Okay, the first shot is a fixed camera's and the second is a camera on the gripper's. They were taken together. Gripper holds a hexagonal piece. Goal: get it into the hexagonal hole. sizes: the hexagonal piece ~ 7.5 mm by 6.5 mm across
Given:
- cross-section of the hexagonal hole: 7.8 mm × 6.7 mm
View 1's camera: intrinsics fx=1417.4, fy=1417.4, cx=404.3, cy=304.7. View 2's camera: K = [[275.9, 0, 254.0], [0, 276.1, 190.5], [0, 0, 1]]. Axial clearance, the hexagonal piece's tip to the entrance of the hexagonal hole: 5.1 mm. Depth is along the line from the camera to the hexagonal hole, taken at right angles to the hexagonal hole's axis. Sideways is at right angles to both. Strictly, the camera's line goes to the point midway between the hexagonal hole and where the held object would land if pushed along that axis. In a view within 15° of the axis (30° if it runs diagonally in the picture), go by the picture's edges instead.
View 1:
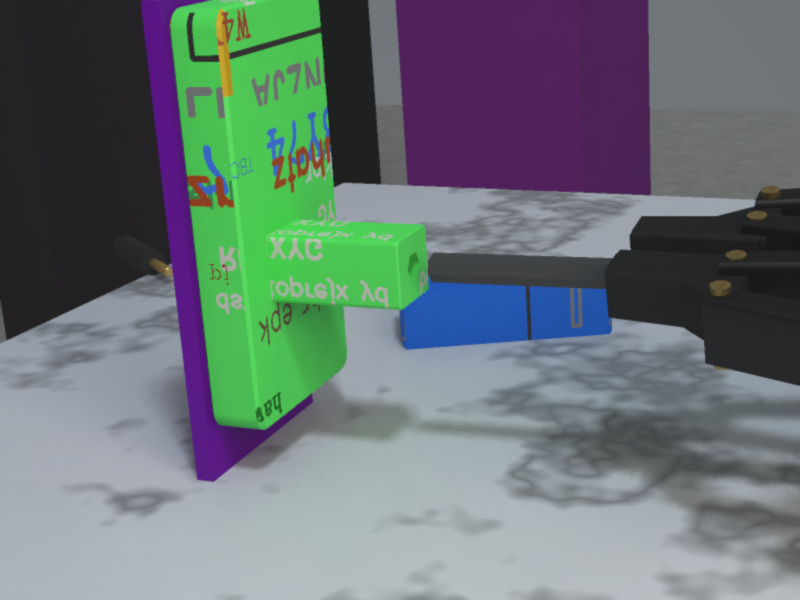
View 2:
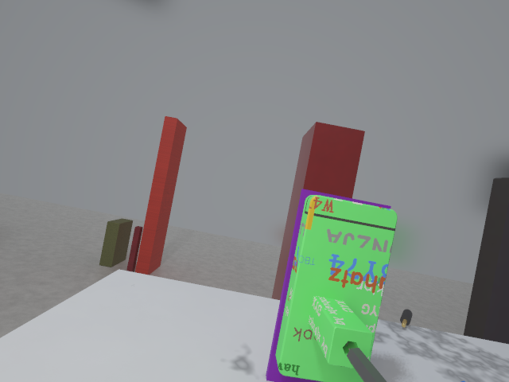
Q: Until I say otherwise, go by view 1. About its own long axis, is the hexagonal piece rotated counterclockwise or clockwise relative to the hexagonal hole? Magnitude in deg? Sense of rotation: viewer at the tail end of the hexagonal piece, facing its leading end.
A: Counterclockwise, 10 deg
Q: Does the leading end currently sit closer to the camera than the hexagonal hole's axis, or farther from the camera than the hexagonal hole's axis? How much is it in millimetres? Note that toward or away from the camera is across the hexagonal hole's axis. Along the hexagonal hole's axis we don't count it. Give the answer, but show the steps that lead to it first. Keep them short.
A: View 1: leading end at [431, 267], hexagonal hole at [413, 266]
View 2: leading end at [354, 354], hexagonal hole at [350, 348]
Let g be the gap along the axis, d the offset away from view 1's camera, and s the offset downward in view 1
s ≈ -0.1 mm
In view 1 it looks 4.5 mm out along the axis: 0.92 g + 0.38 d = 4.5
In view 2 it looks 2.5 mm out along the axis: 0.59 g + 0.72 d + 0.37 s = 2.5
Solving: g = 5.2 mm, d = -0.7 mm
Answer: Closer, 0.7 mm
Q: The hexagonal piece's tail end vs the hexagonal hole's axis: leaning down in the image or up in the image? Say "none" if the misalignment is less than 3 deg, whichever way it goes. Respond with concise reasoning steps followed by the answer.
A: Leading end at [431, 267]
30 mm back along its center line: [548, 271]
If it were straight, that would be at [547, 273]
The difference has a component of 1.9 px up in the image
At about 4.15 px/mm, that's 1.9 / 4.15 = 0.5 mm
Its tail end leans asin(0.5 / 30) = 1° that way, so its leading end points down in the image
Answer: none
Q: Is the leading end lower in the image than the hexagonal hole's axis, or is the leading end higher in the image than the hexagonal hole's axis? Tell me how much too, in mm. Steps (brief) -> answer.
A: Leading end at [431, 267], hexagonal hole at [413, 266]
Gap along the axis ≈ 5.1 mm
Pushed straight in, it lands at [412, 266]
Its miss has a component of 0.4 px up in the image
Scale that way ≈ 3.99 px/mm
Offset = 0.4 / 3.99 = 0.1 mm
Answer: Higher, 0.1 mm
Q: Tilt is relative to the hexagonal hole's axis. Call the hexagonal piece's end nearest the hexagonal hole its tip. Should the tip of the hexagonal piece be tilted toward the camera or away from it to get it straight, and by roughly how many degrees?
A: Away from the camera, 3°
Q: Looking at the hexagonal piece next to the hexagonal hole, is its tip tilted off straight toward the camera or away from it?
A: Its tip is tilted off toward the camera.
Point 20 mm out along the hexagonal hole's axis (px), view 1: [488, 270]
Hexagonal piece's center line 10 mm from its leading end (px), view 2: [365, 370]
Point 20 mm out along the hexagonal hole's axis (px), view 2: [371, 379]
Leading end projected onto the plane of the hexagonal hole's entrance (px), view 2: [349, 348]
